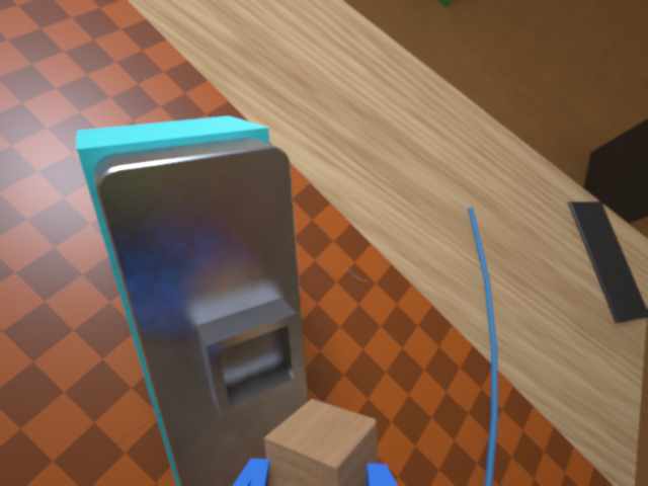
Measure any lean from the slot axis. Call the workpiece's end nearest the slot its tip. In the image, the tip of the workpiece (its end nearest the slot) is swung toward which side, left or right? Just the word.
left
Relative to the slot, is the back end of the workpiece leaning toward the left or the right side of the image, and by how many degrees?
Toward the right side, 29 degrees
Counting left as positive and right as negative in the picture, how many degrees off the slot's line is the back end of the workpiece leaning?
-29°
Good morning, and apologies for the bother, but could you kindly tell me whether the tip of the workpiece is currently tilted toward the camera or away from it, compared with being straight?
Away
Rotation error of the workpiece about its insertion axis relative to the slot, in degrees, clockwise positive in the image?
+10
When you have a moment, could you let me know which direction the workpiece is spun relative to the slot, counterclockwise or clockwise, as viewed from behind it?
Clockwise
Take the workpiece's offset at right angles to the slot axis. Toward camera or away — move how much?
12.1 mm toward the camera.
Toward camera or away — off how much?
12.1 mm away from the camera.
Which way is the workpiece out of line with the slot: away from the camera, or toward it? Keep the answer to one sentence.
It is out of line away from the camera.
